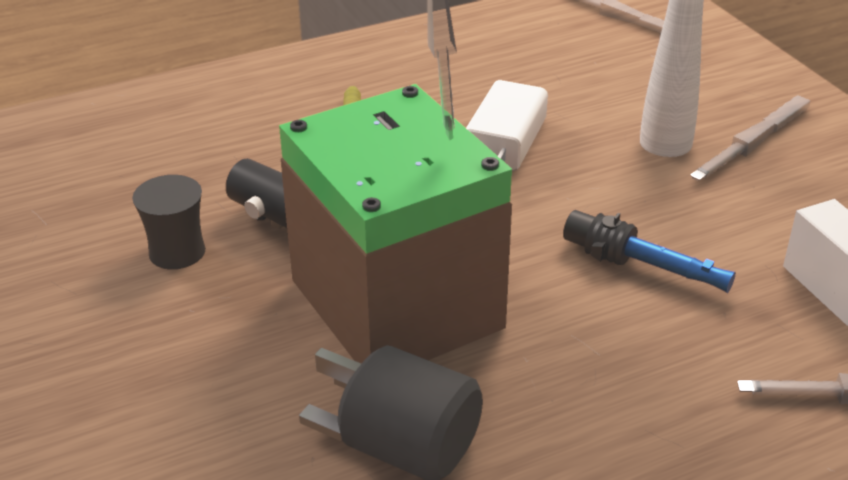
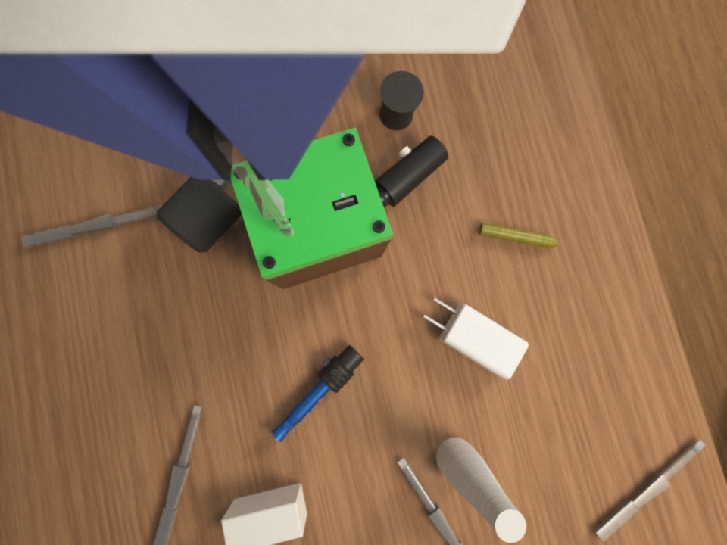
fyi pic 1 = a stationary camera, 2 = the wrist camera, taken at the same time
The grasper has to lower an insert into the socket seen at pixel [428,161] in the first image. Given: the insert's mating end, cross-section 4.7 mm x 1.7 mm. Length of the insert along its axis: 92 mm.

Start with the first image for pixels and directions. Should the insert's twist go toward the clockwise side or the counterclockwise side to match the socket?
counterclockwise
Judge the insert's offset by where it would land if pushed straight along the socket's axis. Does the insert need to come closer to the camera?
Yes.
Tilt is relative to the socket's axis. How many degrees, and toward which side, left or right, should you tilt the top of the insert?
4 degrees, right
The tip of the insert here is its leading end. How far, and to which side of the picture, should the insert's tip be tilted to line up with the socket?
4° to the left
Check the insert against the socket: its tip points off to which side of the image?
Right
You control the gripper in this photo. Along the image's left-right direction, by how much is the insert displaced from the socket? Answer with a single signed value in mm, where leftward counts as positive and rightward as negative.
-7.4 mm
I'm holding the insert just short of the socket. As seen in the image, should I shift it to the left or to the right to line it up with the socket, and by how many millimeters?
To the left, 7.4 mm
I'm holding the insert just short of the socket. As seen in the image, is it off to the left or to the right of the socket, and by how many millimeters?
To the right, 7.4 mm
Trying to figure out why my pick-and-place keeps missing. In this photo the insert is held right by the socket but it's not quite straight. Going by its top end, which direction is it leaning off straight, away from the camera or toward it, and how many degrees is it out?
Toward the camera, 4°
